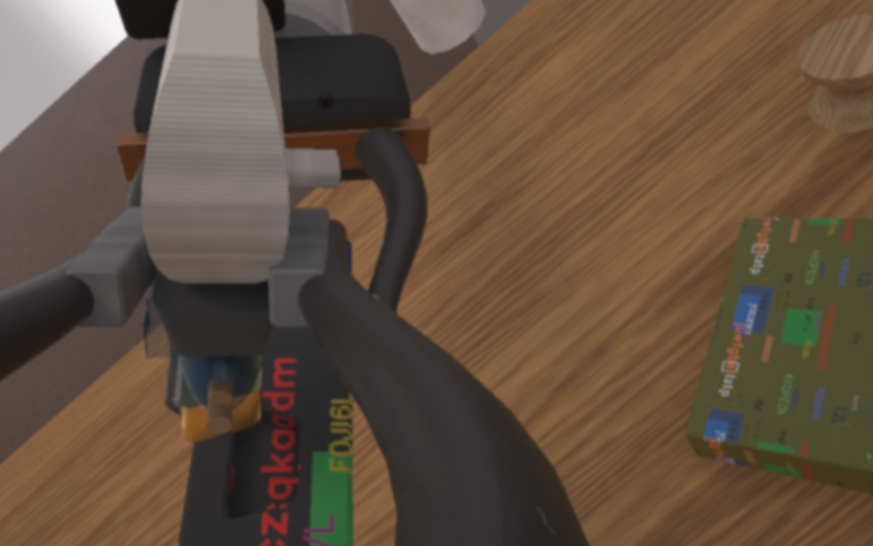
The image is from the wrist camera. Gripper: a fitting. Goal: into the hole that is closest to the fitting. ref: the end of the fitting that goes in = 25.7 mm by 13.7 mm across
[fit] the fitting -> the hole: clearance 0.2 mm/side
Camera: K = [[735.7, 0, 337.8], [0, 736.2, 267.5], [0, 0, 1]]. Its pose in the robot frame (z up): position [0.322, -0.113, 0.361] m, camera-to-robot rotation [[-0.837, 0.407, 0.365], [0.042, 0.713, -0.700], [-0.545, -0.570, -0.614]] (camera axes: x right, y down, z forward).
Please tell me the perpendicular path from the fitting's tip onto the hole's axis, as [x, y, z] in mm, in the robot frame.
[-5.1, 2.2, -3.4]

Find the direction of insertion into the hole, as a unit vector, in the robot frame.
[0.54, -0.04, -0.84]

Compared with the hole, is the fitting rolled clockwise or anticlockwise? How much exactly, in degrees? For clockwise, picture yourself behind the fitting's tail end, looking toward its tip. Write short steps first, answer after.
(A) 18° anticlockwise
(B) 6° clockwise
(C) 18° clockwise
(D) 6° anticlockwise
Across its tip, its midline runs from (188, 391) to (257, 390)
Matched to the hole, that would run from (188, 388) to (257, 392)
So it's rolled about 6° anticlockwise
So: D

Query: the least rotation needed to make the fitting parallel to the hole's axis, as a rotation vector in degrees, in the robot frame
[-8, 6, -5]

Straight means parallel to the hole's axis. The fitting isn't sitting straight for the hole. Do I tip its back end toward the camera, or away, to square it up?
Toward

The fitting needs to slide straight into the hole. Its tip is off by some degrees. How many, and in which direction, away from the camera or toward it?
8 degrees, toward the camera.

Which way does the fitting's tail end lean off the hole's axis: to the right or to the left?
Right

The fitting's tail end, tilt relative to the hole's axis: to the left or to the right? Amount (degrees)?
Right, 8°

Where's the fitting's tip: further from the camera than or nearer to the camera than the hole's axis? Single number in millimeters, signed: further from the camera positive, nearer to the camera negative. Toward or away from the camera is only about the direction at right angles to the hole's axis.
3.4

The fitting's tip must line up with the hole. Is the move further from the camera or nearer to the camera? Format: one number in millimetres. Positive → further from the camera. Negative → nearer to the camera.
-3.4

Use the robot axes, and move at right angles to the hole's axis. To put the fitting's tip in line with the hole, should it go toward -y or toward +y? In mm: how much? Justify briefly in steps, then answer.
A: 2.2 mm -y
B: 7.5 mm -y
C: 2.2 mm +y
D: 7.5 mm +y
Move to the right ≈ 5.5 mm, along [-0.83, -0.21, -0.52]
Move further from the camera ≈ -3.4 mm, along [0.16, -0.98, 0.14]
y: 5.5 × -0.21 + -3.4 × -0.98 = 2.2 mm
So: C
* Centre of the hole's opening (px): (264, 456)
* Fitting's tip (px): (223, 390)
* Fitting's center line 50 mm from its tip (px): (220, 159)
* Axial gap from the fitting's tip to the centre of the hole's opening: 22.3 mm
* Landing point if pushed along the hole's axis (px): (236, 448)
